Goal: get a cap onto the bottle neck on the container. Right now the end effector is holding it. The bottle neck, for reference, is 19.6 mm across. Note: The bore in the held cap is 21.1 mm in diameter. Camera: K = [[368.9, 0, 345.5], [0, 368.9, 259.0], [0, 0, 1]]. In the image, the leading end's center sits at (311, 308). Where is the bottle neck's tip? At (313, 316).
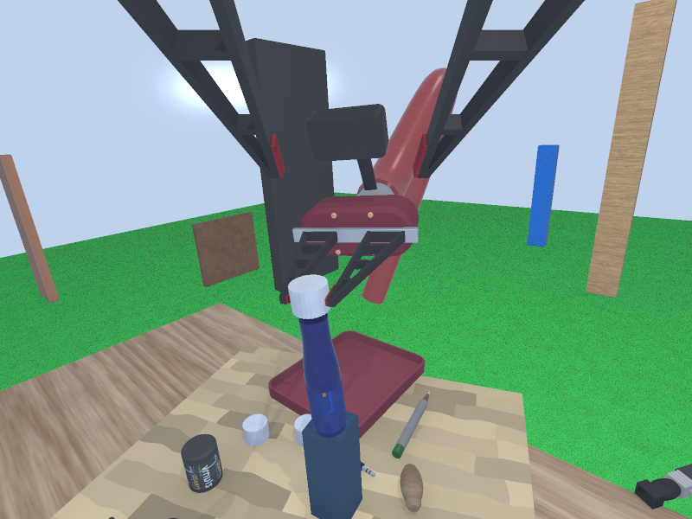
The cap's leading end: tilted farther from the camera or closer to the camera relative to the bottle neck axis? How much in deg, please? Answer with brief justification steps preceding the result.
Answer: If it were straight, the cap would be seen about 60° from end-on
It's seen about 60° from end-on
Its rear end leans 60 - 60 = 0°
Answer: 0°
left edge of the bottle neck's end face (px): (298, 319)
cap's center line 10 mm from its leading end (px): (309, 295)
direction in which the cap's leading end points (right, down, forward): [0.10, 0.91, 0.40]
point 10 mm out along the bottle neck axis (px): (311, 303)
